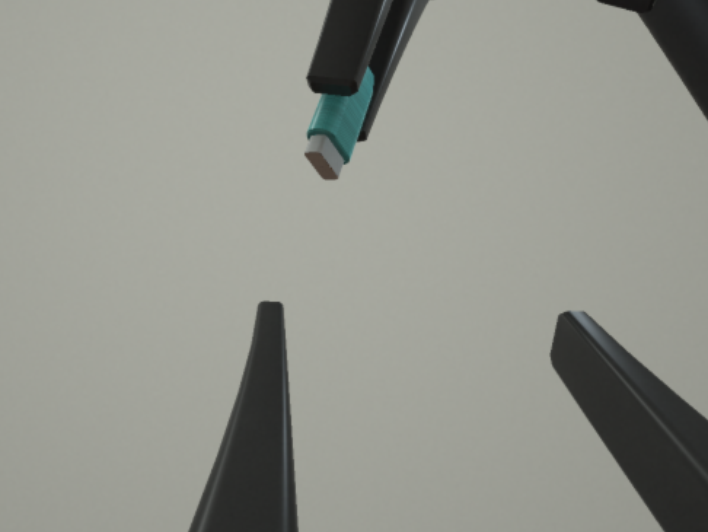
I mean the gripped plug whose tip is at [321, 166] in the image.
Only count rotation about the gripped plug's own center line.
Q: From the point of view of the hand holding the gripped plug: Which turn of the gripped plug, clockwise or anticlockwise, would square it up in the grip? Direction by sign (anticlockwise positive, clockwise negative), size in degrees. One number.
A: 18
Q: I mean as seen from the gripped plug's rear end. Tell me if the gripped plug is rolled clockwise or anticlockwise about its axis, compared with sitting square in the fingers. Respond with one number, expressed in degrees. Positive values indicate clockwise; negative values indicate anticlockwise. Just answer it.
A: 18
